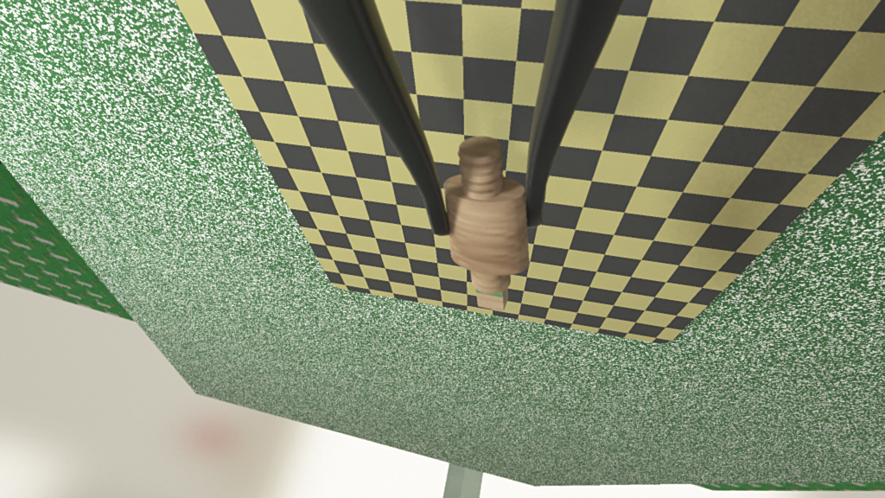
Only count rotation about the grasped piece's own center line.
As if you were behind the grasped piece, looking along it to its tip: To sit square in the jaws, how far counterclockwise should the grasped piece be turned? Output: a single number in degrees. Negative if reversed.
20

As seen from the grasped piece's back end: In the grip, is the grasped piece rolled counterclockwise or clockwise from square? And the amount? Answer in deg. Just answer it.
20 degrees clockwise

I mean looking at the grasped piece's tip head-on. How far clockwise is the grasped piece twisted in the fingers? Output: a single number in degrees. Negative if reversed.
-20

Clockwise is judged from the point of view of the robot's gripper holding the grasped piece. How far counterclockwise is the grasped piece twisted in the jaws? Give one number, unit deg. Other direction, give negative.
-20
